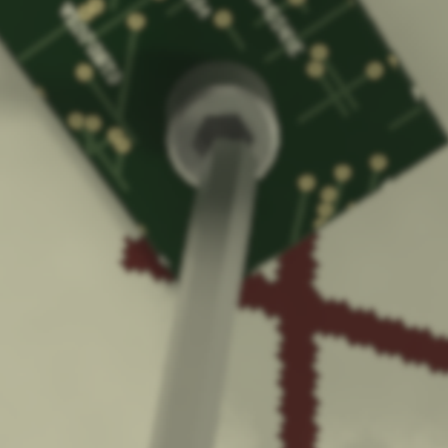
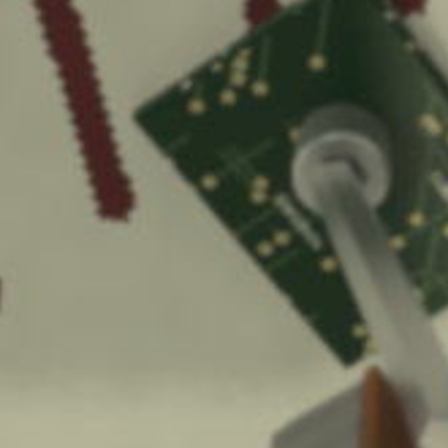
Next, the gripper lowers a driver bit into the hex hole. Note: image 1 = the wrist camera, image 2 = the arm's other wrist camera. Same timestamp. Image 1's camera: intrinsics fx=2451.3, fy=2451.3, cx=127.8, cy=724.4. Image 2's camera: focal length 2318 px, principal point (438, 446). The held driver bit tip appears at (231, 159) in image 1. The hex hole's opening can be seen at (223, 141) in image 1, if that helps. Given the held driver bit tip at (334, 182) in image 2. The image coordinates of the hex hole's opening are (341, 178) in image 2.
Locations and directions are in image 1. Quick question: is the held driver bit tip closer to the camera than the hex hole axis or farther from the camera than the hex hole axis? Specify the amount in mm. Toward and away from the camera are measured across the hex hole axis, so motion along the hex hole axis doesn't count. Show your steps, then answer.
Image 1: leading end at (231, 159), hex hole at (223, 141)
Image 2: leading end at (334, 182), hex hole at (341, 178)
Let g be the gap along the axis, d the offset away from image 1's camera, and s the offset to the right in image 1
s ≈ 0.4 mm
In image 1 it looks 1.3 mm out along the axis: 0.34 g + 0.94 d = 1.3
In image 2 it looks 0.4 mm out along the axis: 0.44 g - 0.87 d + 0.2 s = 0.4
Solving: g = 2.0 mm, d = 0.7 mm
Answer: Farther, 0.7 mm
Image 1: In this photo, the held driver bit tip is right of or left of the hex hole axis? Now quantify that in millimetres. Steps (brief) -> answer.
Leading end at (231, 159), hex hole at (223, 141)
Gap along the axis ≈ 2.0 mm
Pushed straight in, it lands at (229, 149)
Its miss has a component of 5.1 px right
Scale that way ≈ 14.26 px/mm
Offset = 5.1 / 14.26 = 0.4 mm
Answer: Right, 0.4 mm
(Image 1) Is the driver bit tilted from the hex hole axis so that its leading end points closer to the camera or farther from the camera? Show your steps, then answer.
Leading end at (231, 159)
20 mm back along its center line: (201, 329)
If it were straight, that would be at (247, 271)
The difference has a component of 54.6 px farther from the camera
At about 14.67 px/mm, that's 54.6 / 14.67 = 3.7 mm
Its back end leans asin(3.7 / 20) = 11° that way, so its leading end points closer to the camera
Answer: Closer
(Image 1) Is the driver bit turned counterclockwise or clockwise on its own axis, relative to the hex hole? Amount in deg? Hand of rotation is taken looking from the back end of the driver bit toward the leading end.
Clockwise, 2°
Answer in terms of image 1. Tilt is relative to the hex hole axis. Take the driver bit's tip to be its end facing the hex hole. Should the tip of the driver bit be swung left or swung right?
It should be swung left.
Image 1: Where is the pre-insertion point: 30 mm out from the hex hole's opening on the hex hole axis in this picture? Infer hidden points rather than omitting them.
(247, 313)
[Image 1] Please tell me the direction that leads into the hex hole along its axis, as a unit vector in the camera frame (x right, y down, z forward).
[-0.02, -0.54, 0.84]
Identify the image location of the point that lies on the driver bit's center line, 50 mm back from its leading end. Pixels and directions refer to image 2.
(428, 388)
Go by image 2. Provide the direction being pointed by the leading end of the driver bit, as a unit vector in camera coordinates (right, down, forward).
[-0.15, -0.35, 0.92]
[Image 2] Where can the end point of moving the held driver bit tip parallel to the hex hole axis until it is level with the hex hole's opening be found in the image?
(335, 171)
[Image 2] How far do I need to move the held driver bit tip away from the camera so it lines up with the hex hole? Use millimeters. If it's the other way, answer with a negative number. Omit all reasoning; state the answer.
0.6
